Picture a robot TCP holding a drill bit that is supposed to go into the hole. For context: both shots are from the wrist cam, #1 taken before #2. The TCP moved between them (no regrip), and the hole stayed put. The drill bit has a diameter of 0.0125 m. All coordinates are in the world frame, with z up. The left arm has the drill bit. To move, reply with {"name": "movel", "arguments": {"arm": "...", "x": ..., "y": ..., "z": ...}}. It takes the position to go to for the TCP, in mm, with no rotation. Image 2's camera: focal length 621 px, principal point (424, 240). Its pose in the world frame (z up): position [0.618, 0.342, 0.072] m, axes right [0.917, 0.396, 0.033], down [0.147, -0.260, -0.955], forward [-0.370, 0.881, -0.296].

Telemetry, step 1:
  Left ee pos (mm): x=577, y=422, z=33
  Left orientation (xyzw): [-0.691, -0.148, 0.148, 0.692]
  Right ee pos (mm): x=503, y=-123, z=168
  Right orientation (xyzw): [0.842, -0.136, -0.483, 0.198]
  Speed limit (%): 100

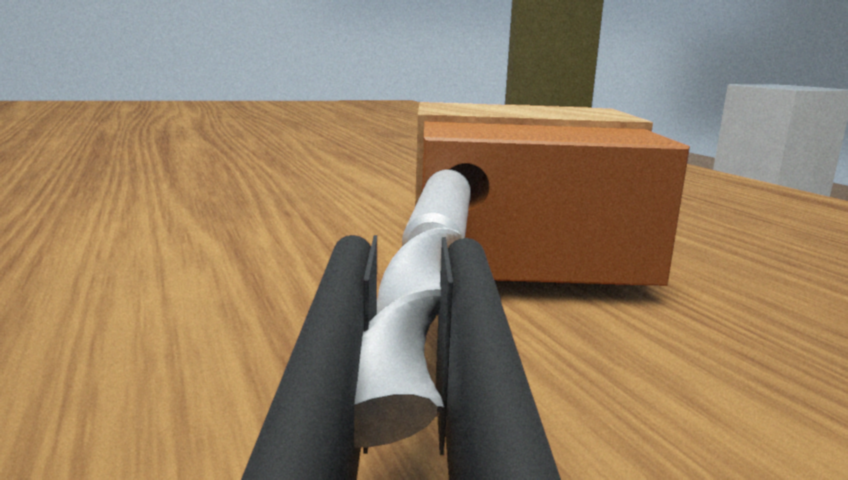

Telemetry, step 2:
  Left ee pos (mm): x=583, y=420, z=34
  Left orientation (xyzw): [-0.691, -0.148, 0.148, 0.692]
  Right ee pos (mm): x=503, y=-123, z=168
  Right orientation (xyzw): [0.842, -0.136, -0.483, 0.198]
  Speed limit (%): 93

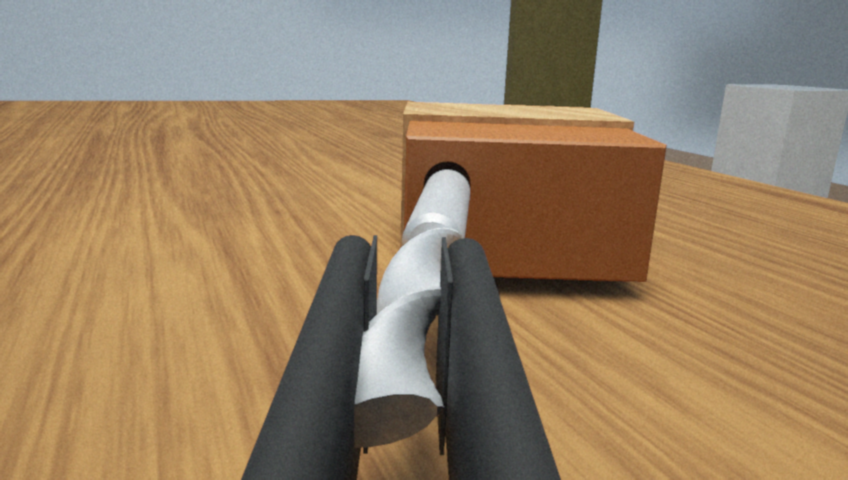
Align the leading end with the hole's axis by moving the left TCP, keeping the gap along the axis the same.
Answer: {"name": "movel", "arguments": {"arm": "left", "x": 583, "y": 420, "z": 35}}
